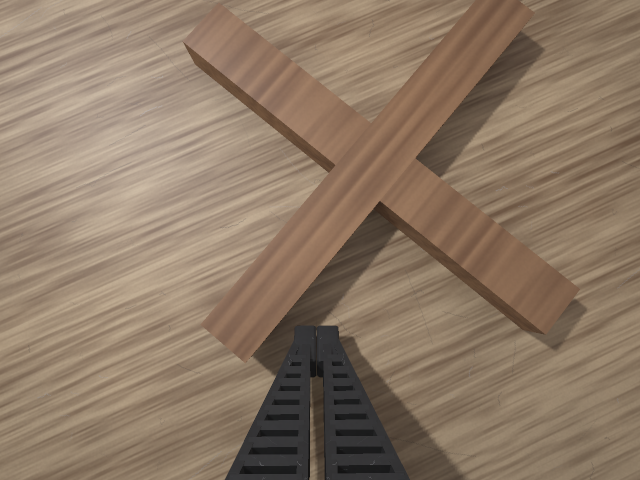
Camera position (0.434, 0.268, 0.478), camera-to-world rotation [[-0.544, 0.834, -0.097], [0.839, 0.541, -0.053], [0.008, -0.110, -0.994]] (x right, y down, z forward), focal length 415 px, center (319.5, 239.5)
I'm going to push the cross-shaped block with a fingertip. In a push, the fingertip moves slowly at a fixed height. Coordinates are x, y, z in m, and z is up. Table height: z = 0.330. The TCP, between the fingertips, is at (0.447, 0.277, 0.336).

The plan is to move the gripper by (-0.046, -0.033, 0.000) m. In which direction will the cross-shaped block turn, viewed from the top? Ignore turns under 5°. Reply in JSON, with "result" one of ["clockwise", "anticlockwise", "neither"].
{"result": "clockwise"}
